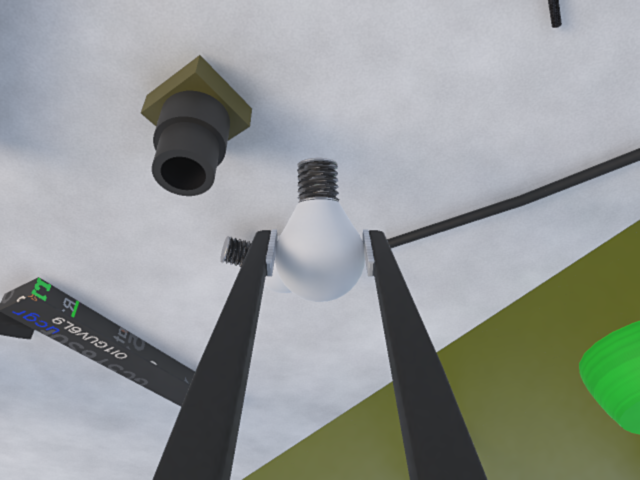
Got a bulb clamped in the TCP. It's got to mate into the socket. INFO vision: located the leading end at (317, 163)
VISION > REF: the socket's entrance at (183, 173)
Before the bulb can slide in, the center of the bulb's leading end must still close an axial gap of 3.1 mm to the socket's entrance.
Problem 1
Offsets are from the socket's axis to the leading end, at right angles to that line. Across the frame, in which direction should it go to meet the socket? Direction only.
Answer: left
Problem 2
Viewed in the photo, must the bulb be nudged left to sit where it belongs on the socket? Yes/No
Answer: Yes
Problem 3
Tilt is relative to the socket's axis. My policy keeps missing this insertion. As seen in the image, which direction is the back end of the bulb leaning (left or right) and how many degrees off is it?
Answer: Right, 7 degrees
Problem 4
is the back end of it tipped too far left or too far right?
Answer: right
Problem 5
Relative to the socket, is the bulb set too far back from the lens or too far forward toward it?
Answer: Too far forward toward the lens, 13.3 mm.
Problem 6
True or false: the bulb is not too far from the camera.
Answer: True
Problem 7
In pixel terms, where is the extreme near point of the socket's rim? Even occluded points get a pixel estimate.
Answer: (183, 156)
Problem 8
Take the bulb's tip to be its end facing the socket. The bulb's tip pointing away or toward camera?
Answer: toward
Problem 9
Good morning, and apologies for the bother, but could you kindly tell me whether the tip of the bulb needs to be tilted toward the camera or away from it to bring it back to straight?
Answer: Away
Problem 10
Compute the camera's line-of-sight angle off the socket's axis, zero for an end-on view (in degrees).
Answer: 43
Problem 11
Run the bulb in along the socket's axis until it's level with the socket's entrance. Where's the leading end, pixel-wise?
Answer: (317, 156)
